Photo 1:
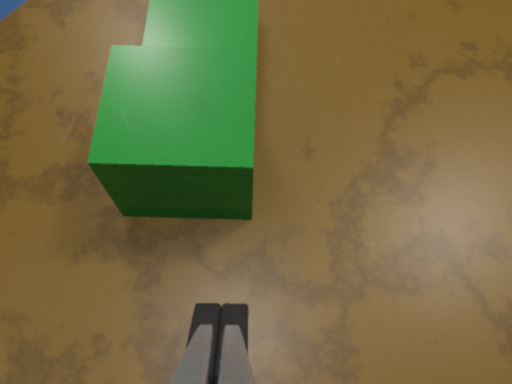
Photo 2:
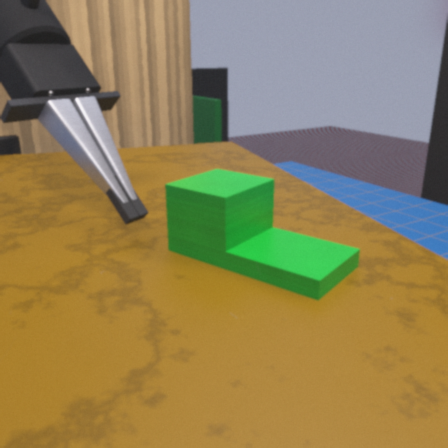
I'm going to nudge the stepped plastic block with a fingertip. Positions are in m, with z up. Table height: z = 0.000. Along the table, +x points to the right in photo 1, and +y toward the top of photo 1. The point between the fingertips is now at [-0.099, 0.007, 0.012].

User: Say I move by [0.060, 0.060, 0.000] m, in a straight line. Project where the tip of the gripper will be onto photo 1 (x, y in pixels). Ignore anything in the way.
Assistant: [366, 171]

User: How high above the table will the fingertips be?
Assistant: 0.012 m

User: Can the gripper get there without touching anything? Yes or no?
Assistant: Yes
